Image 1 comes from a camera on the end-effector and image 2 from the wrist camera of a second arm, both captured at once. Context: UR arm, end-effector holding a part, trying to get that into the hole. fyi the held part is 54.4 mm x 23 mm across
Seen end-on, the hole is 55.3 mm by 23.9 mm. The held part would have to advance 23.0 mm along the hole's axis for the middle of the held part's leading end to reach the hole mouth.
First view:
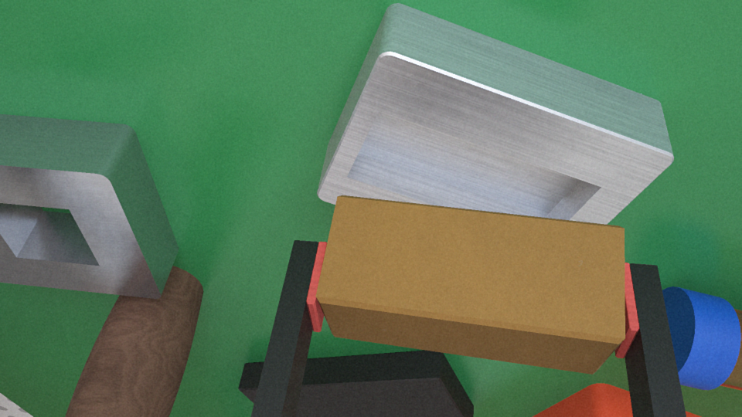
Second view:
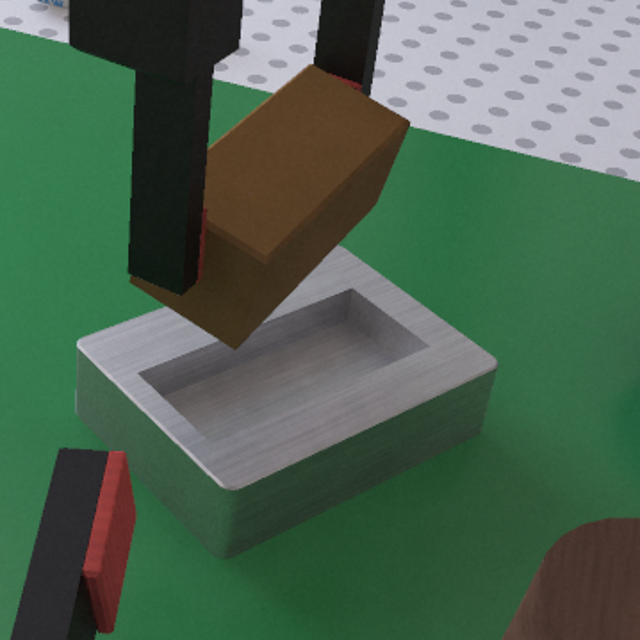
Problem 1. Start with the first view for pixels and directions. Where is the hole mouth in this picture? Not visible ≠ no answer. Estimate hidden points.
[470, 181]
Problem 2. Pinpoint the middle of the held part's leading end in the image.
[473, 233]
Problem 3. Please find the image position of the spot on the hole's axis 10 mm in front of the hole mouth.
[469, 213]
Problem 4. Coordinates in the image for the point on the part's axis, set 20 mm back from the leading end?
[463, 326]
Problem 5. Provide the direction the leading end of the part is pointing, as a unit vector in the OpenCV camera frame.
[0.17, -0.88, 0.45]
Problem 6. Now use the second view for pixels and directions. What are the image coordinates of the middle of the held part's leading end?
[258, 244]
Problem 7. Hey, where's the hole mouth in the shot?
[287, 359]
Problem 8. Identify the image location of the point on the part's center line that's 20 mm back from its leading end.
[286, 164]
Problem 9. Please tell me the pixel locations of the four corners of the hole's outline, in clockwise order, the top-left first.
[137, 372], [352, 287], [430, 346], [211, 443]
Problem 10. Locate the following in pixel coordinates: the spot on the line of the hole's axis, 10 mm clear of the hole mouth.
[292, 318]
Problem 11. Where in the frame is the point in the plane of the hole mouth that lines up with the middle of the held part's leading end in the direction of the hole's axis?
[248, 341]
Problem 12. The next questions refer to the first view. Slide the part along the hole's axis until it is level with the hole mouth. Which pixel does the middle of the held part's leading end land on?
[475, 154]
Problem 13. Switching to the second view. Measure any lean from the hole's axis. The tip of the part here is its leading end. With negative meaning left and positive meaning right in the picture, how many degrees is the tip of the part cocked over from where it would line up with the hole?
-10.0°
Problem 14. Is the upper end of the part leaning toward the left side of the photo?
No
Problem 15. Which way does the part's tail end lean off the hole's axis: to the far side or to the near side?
Near side
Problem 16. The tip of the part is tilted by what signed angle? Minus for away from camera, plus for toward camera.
-8.7°
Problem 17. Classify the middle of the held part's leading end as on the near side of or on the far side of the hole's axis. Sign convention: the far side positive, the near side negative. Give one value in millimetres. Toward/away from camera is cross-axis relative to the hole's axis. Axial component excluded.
4.4
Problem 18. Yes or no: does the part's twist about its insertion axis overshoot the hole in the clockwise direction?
No
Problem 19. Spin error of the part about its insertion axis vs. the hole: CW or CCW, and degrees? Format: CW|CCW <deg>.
CCW 22.0
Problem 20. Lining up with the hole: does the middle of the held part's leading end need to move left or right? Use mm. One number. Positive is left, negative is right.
-8.2
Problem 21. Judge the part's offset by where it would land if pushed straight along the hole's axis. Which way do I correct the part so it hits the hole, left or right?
right
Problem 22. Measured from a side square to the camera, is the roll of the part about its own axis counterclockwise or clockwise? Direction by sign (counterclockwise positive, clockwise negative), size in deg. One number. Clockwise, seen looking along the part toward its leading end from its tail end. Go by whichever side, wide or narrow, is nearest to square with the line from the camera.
-18.5
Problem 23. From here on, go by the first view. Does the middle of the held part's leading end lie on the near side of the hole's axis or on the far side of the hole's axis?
Near side
